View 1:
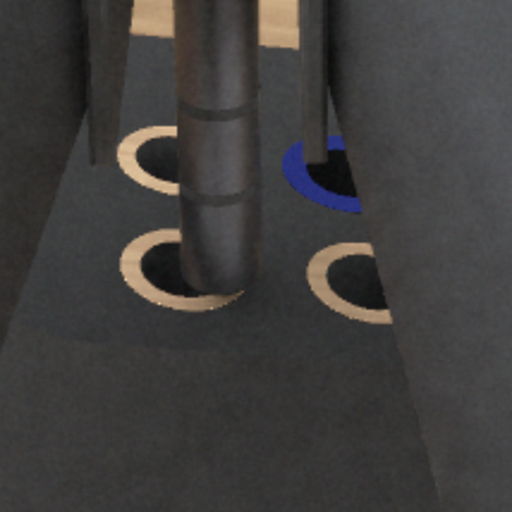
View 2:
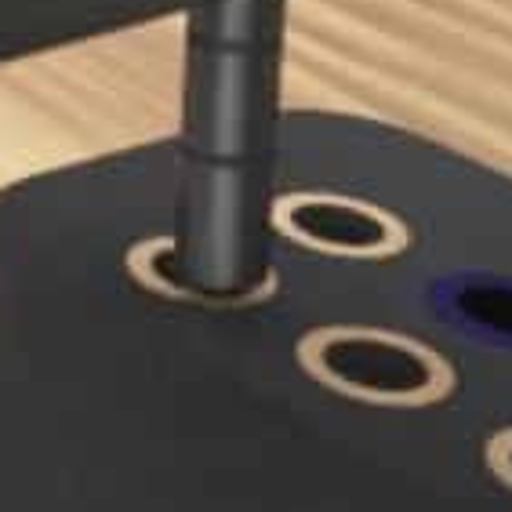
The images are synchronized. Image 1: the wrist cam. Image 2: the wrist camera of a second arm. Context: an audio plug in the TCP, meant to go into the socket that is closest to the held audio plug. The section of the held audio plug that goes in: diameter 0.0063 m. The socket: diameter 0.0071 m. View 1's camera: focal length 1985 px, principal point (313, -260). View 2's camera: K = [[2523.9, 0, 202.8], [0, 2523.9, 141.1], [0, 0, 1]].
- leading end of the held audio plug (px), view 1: (222, 278)
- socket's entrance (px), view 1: (184, 269)
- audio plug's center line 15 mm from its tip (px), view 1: (218, 115)
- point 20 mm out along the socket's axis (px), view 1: (222, 52)
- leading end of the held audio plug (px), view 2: (220, 286)
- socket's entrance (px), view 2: (201, 271)
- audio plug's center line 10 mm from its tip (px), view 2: (228, 140)
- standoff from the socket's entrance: 0.5 mm
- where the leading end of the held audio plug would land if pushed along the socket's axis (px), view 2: (218, 293)
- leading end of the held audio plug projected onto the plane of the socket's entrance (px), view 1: (221, 283)

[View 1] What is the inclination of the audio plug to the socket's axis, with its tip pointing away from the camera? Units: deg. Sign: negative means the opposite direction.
1

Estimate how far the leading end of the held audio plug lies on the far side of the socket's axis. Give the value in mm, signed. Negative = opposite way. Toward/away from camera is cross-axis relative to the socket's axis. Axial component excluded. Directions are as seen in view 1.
-1.0

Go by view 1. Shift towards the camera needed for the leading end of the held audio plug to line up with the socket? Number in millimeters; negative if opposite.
-1.0

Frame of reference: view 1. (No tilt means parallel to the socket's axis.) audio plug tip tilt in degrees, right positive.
10

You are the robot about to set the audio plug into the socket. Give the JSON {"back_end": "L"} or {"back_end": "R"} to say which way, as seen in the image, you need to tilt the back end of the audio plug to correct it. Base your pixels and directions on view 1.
{"back_end": "R"}

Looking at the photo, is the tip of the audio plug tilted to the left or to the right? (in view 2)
To the right.

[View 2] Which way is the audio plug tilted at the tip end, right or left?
Right
